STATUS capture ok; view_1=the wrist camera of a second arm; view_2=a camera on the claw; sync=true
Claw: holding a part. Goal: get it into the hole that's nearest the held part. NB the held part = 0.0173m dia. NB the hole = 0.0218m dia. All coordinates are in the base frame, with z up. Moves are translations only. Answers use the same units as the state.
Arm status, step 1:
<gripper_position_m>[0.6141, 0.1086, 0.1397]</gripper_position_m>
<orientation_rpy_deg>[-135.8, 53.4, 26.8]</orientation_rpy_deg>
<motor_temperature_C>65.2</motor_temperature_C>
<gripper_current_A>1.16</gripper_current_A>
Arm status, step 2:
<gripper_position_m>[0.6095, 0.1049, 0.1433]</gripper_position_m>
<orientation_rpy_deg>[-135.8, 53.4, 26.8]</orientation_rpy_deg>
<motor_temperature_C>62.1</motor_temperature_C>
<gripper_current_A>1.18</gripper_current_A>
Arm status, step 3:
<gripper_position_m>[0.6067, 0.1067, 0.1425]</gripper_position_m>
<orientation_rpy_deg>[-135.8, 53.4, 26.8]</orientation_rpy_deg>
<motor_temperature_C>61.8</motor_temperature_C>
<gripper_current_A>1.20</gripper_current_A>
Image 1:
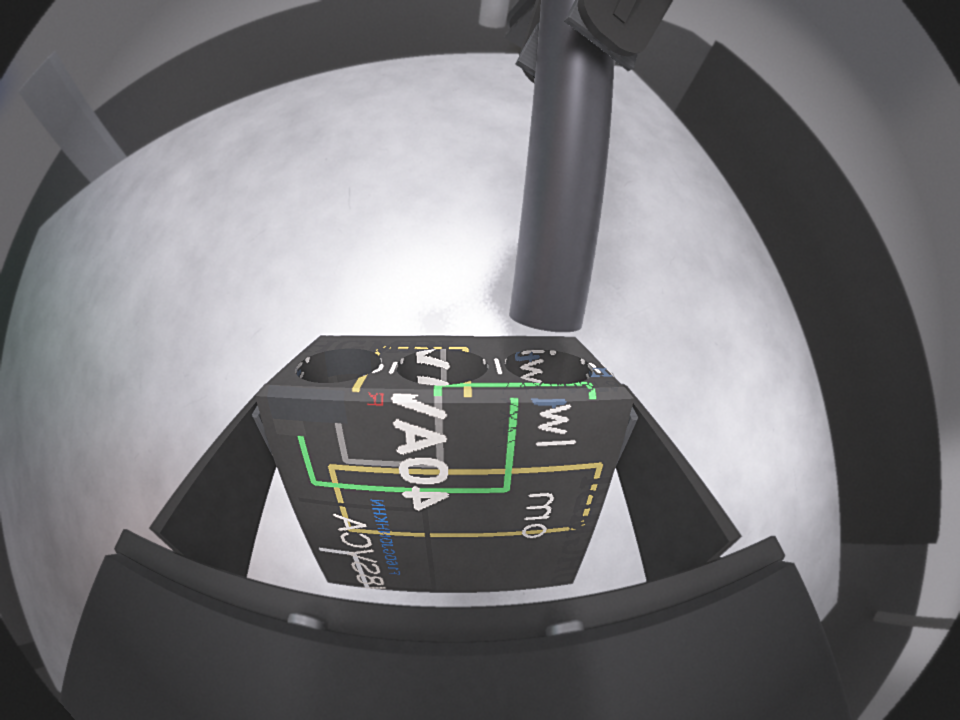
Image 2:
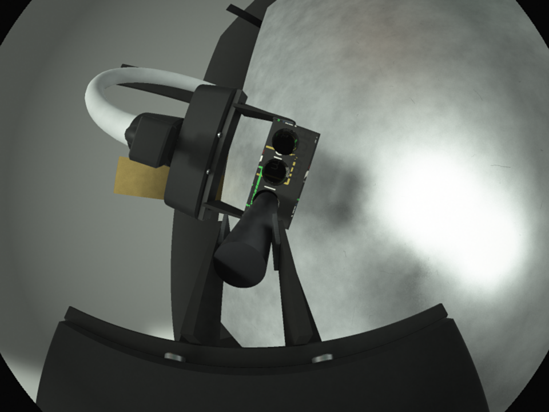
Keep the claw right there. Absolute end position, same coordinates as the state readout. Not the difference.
[0.6067, 0.1067, 0.1425]
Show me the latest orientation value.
[-135.8, 53.4, 26.8]
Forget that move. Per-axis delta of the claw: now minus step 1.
[-0.0074, -0.0019, 0.0028]
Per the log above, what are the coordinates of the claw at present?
[0.6067, 0.1067, 0.1425]
